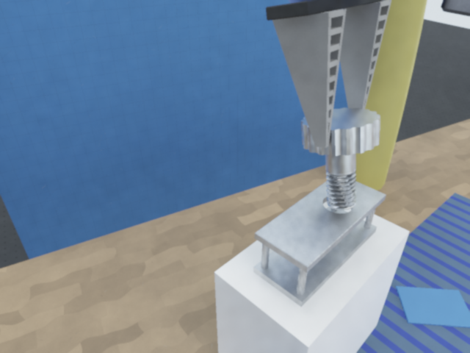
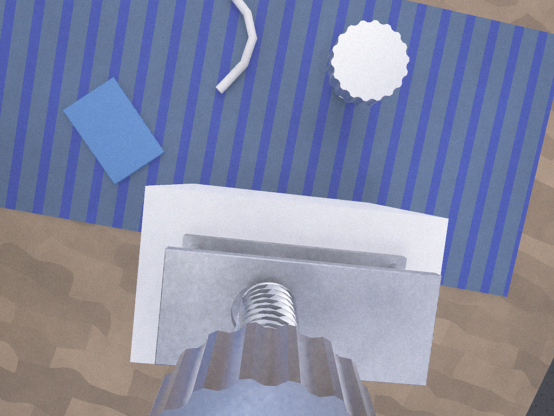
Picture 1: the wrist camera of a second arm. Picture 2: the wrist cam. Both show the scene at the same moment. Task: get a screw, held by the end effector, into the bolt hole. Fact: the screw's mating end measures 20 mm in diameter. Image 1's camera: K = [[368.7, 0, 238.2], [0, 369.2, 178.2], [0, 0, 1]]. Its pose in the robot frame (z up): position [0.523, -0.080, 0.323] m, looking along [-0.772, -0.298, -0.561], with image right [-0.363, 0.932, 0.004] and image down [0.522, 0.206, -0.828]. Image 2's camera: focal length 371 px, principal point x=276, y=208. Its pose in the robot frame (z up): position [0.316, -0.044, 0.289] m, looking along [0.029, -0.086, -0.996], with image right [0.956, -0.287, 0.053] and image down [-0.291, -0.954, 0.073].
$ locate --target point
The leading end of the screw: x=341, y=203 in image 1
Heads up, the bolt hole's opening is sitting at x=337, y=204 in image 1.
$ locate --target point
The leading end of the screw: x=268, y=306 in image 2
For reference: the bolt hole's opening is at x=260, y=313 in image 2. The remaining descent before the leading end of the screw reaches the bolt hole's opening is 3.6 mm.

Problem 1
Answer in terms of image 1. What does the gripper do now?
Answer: Tilt the screw's tail end 11° to the right and 7° toward the viewer, pivoting on its tip. Shift the screw 3 mm to the left and 4 mm away from the viewer. Then push it straight in.
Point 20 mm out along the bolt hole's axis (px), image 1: x=342, y=180
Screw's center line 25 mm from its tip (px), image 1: x=340, y=171
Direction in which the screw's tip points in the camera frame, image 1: [0.13, 0.90, 0.41]
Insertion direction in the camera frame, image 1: [0.00, 0.83, 0.56]
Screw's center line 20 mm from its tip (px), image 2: x=267, y=343
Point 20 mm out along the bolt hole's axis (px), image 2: x=261, y=336
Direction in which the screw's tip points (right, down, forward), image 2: [0.00, -0.29, 0.96]
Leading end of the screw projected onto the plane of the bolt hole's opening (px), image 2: x=268, y=302
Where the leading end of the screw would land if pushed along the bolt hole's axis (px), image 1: x=340, y=207
